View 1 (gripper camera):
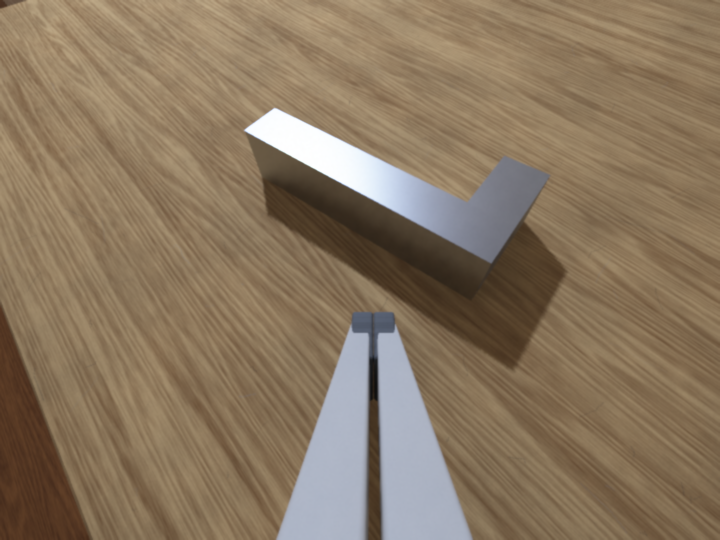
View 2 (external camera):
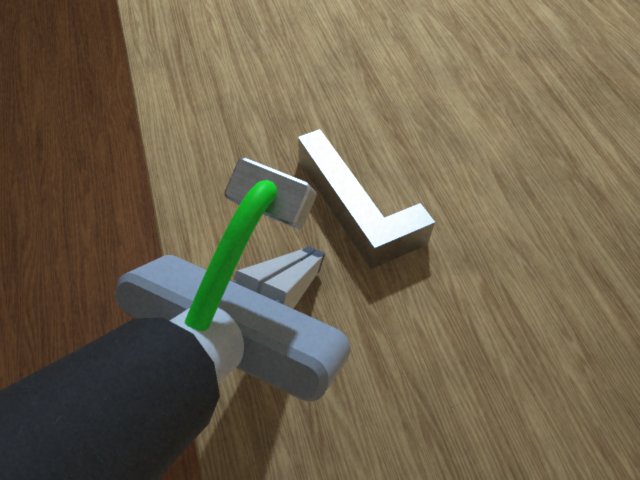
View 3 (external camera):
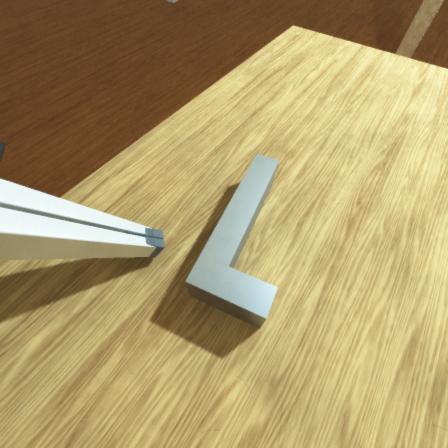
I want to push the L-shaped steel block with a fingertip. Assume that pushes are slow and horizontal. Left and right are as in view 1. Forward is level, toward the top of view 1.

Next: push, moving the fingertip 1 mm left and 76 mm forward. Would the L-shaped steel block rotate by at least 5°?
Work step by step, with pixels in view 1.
The push goes from (373, 331) to (369, 200).
In view 1, it goes mostly up.
The center of mass is at (391, 200). Projected to the push's height, it's at (391, 208).
The push's line passes left of the center of mass.
Pushing up, left of the center of mass, turns it clockwise.
Answer: Yes.
